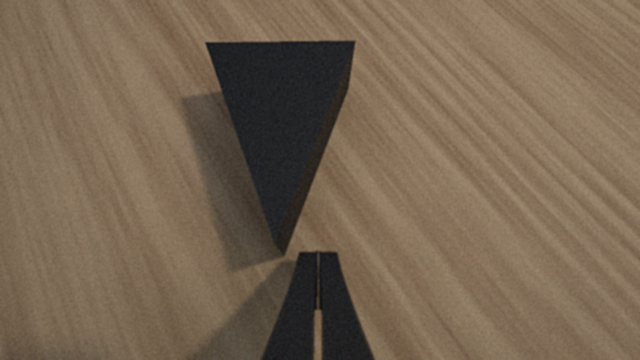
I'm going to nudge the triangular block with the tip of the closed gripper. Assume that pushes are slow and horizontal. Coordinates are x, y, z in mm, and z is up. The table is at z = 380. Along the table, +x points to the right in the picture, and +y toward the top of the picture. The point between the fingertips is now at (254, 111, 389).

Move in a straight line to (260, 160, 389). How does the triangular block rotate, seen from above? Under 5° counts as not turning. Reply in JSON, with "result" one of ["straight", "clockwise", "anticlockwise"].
{"result": "straight"}

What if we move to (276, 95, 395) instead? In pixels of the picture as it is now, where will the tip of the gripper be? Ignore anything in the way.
(382, 301)

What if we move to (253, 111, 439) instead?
(312, 227)

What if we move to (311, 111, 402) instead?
(485, 251)
